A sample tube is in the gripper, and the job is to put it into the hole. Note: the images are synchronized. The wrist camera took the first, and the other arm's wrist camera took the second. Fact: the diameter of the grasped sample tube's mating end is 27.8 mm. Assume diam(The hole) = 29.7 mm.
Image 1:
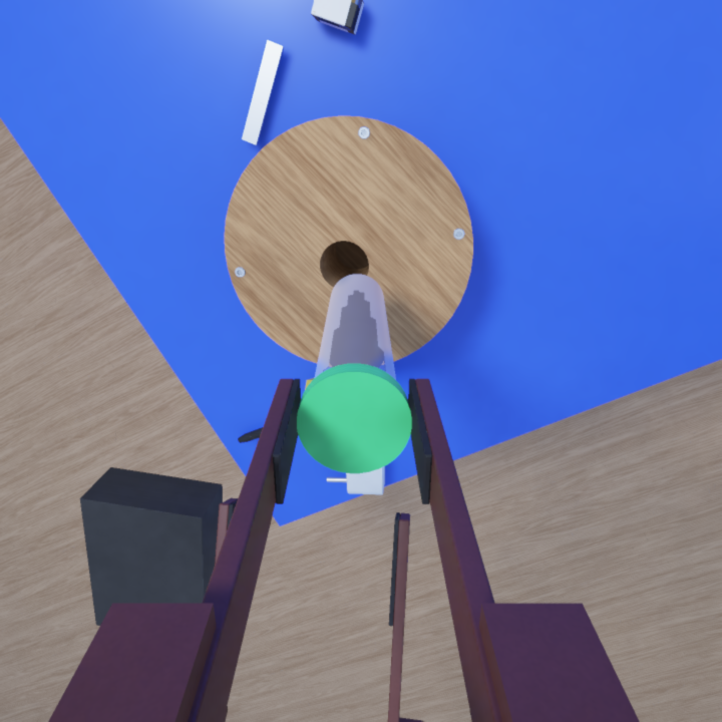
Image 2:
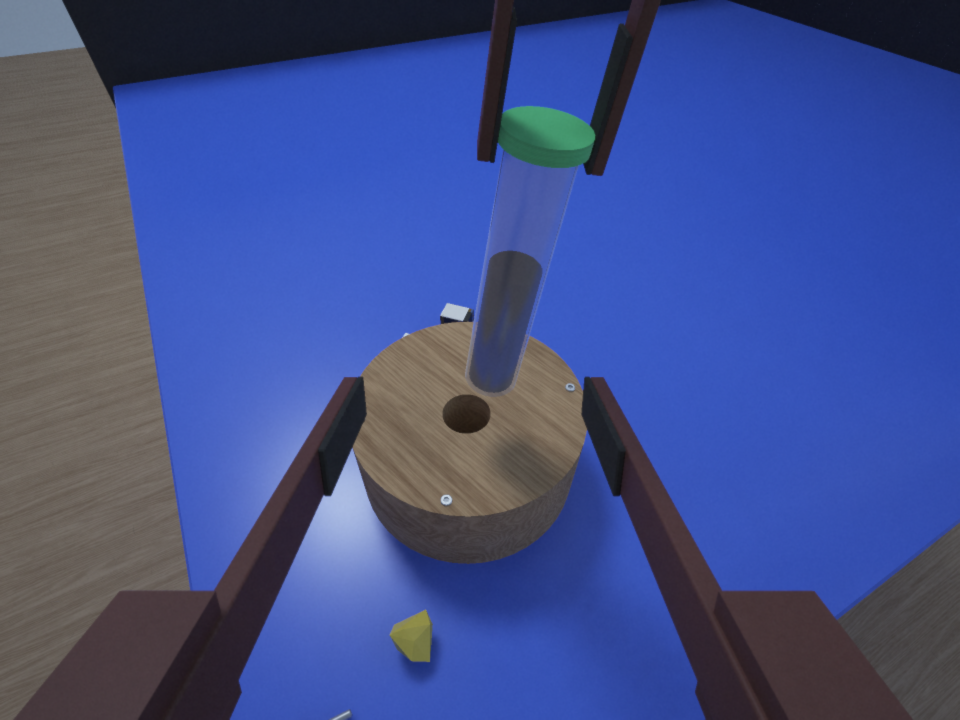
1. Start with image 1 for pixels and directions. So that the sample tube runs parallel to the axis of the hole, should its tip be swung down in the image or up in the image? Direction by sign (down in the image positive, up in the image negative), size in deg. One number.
0
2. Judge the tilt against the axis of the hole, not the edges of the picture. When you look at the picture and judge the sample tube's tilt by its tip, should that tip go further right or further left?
The tip should go further right.
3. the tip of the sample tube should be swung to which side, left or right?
right
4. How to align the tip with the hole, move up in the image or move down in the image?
up
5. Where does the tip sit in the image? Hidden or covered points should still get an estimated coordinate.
[357, 299]
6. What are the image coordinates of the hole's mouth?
[344, 265]
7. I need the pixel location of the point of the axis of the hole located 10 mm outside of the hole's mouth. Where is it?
[341, 269]
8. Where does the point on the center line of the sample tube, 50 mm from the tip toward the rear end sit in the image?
[356, 330]
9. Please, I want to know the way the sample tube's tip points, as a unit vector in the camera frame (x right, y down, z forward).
[0.00, -0.38, 0.93]
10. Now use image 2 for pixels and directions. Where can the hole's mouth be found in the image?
[466, 413]
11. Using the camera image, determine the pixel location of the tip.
[490, 377]
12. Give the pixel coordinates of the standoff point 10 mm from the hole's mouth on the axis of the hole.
[466, 403]
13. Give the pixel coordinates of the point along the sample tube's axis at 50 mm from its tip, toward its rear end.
[506, 308]
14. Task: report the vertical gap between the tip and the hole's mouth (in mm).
44.0 mm
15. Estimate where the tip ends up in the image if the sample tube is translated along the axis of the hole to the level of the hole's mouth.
[488, 424]
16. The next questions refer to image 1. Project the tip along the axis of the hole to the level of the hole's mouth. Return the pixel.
[366, 280]
